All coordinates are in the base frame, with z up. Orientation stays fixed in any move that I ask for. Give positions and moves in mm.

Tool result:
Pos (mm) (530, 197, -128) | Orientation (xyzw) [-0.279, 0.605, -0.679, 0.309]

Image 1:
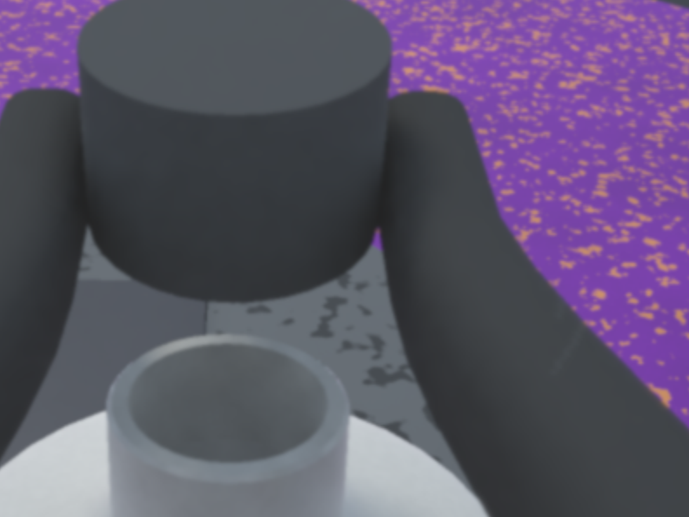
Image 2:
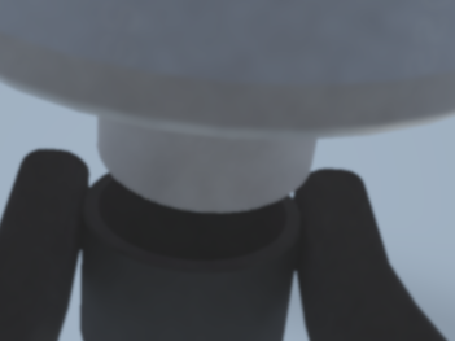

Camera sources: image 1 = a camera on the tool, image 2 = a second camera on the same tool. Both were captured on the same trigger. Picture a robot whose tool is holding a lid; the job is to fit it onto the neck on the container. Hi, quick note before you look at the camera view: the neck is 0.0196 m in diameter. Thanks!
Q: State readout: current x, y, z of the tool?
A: (530, 197, -128)
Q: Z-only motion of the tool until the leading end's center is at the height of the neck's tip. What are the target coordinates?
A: (530, 197, -141)
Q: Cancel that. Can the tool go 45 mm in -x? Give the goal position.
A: (485, 197, -128)
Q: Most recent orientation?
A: [-0.279, 0.605, -0.679, 0.309]
